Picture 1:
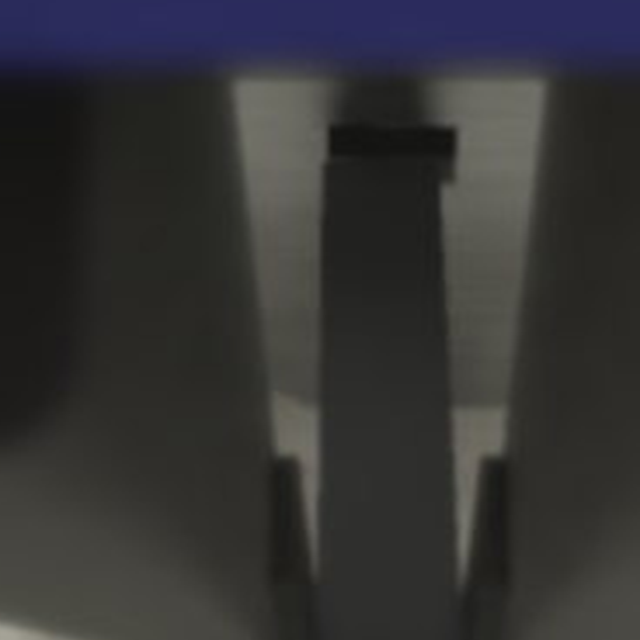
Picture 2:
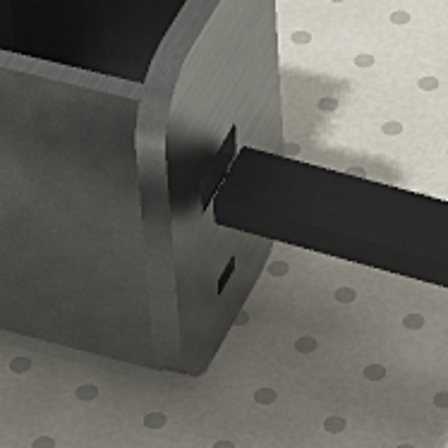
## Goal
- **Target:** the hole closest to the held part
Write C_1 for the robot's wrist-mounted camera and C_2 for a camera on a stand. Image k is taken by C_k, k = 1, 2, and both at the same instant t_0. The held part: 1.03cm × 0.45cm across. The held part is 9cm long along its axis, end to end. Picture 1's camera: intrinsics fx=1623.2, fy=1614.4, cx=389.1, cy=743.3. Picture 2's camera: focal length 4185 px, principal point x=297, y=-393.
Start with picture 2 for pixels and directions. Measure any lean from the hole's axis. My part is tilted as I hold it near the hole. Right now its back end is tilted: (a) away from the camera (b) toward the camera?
a
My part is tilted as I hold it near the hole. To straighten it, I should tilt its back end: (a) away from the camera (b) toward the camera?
b
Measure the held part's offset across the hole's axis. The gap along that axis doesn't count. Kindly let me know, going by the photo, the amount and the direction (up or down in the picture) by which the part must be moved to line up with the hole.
Up, 1.7 mm
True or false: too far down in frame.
True
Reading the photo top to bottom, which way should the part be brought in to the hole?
Toward the top
